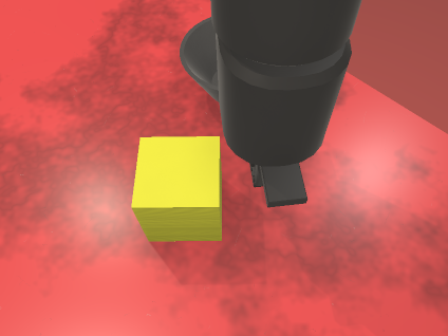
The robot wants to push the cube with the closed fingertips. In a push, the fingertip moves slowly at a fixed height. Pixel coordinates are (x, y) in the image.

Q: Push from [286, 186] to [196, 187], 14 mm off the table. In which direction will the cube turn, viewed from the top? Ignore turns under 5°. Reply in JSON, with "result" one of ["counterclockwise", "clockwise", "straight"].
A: {"result": "counterclockwise"}
